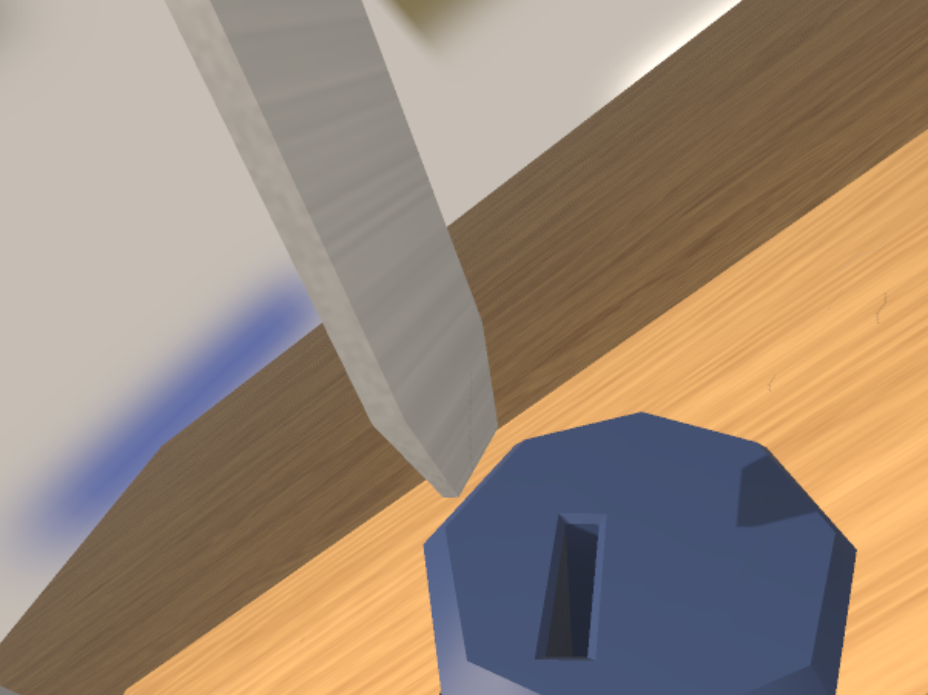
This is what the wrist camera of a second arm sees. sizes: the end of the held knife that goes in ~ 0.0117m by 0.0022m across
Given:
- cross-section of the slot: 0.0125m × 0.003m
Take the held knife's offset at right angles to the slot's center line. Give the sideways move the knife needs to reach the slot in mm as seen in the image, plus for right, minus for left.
+7 mm

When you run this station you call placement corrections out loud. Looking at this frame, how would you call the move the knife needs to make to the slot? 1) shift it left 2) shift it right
2

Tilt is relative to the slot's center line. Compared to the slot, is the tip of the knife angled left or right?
Right.

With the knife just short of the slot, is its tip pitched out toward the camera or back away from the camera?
Out toward the camera

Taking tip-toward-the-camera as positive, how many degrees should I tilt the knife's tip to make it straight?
-4 degrees

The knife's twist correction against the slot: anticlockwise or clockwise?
The twist correction is anticlockwise.
